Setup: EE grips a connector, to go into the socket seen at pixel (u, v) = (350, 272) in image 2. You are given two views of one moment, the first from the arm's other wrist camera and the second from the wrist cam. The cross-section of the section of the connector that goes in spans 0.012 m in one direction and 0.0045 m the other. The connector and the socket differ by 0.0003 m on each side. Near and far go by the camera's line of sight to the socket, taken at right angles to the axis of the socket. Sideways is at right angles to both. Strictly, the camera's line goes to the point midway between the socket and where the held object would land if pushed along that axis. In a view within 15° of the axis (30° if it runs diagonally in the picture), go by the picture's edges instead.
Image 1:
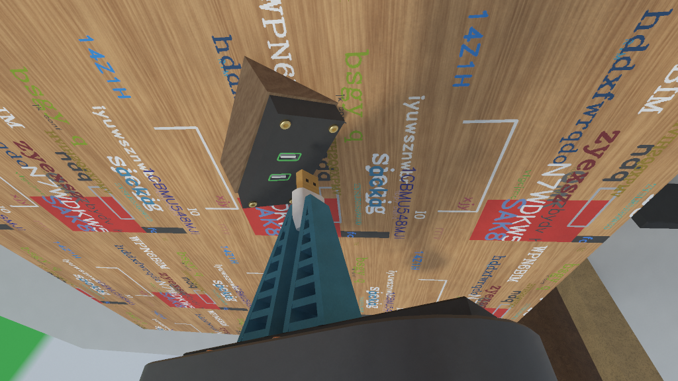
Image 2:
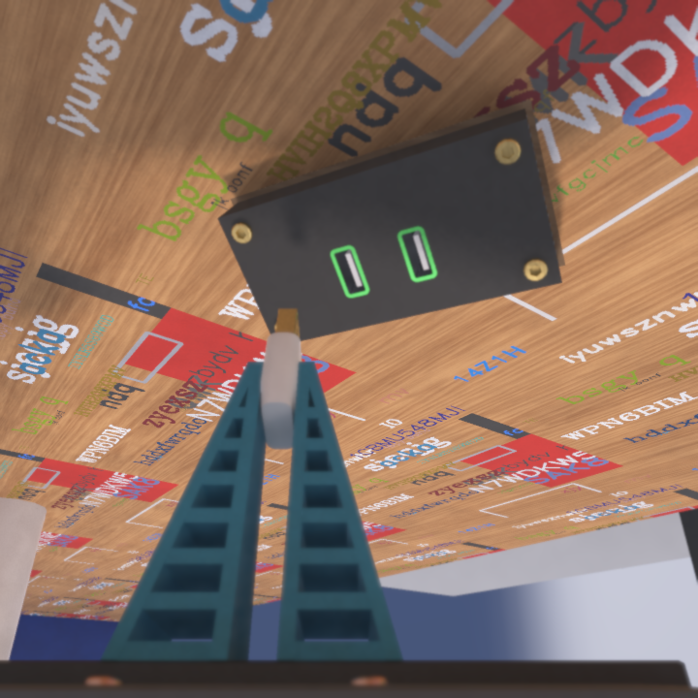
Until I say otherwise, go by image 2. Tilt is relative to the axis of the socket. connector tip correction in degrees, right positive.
17

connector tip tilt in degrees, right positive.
-17

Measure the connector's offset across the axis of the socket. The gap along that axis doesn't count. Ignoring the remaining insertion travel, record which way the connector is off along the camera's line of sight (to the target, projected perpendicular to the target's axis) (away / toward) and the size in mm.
Away, 9.7 mm

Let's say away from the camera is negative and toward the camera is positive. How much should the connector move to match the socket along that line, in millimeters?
+9.7 mm

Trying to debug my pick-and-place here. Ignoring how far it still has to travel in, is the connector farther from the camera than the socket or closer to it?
Farther

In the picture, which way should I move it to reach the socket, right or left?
right

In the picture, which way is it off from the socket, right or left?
left

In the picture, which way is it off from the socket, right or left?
left

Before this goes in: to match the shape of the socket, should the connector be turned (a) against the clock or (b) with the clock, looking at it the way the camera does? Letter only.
a

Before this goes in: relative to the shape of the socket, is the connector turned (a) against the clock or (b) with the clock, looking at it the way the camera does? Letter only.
b

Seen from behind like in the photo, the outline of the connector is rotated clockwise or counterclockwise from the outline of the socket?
clockwise

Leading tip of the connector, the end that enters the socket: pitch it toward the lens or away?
Away

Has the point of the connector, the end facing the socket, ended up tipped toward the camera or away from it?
Toward the camera
